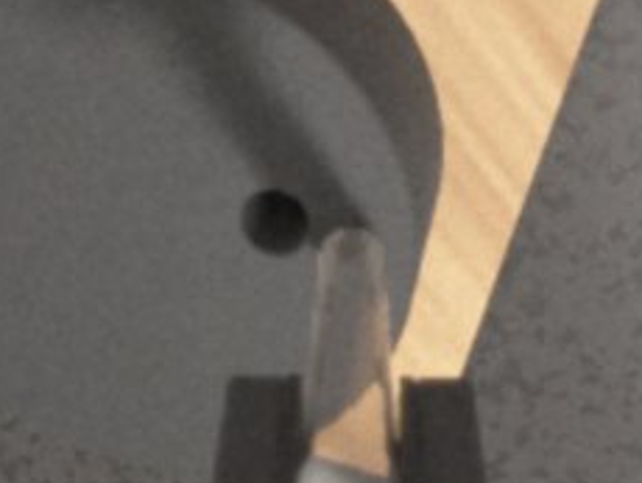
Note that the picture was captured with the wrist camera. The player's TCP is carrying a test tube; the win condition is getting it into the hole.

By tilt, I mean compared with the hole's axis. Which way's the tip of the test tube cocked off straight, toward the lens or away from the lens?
Away

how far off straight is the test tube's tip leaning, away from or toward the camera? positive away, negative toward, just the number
+13.2°

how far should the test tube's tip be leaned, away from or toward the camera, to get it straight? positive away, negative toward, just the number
-13.2°

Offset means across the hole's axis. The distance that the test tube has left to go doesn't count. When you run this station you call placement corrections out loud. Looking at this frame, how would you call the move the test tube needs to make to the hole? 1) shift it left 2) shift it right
1

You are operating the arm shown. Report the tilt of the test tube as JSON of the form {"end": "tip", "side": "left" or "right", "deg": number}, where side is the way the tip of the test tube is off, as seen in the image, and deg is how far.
{"end": "tip", "side": "left", "deg": 4.3}

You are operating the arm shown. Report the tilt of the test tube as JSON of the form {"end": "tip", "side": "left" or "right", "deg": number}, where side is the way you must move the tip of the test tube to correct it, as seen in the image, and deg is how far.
{"end": "tip", "side": "right", "deg": 4.3}

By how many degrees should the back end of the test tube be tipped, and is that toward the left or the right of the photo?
4.3°, toward the left.
